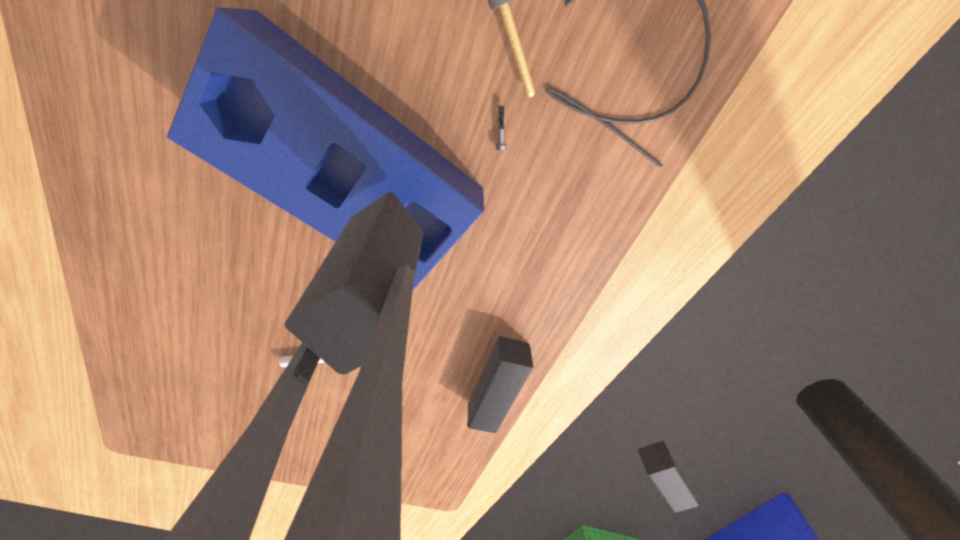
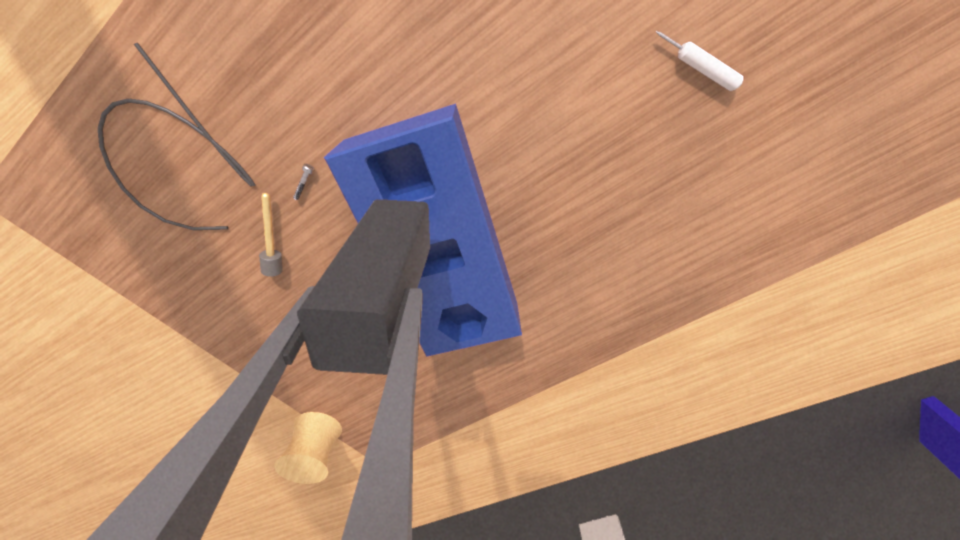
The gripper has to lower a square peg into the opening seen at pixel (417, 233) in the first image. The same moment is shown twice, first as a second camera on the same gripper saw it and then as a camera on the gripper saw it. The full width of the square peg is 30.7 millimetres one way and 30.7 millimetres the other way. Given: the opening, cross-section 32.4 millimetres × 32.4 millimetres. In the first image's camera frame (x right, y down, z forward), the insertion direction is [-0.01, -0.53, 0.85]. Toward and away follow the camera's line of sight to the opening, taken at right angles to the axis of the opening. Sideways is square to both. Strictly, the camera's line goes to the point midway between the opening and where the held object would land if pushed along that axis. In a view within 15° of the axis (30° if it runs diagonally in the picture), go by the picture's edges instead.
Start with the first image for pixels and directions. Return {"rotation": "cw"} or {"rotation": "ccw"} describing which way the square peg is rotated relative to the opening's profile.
{"rotation": "cw"}
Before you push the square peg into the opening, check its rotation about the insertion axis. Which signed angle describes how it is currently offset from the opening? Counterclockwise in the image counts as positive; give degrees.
-19°
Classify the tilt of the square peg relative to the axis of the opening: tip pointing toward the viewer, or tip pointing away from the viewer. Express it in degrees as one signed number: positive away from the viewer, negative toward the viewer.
+3
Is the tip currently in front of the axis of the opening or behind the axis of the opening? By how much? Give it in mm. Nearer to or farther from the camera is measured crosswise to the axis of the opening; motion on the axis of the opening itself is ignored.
9.6 mm in front
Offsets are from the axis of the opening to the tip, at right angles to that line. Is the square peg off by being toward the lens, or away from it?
Toward the lens, 9.6 mm.
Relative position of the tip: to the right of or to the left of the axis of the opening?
Left
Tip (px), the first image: (387,226)
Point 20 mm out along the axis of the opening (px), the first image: (413,248)
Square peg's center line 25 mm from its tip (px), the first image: (379,246)
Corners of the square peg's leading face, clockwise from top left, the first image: (347,219), (391,190), (425,233), (383,259)
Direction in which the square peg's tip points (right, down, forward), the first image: [-0.05, -0.49, 0.87]
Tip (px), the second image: (402,225)
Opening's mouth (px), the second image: (401,177)
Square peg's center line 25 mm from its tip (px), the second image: (391,247)
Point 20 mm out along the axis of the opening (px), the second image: (395,189)
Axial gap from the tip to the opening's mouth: 22.1 mm
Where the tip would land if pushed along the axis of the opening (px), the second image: (408,209)
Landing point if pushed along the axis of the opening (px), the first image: (394,210)
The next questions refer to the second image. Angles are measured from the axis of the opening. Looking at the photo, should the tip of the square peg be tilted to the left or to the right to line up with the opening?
To the left.
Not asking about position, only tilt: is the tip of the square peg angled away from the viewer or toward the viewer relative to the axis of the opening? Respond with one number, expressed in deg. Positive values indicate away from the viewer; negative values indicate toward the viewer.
-2
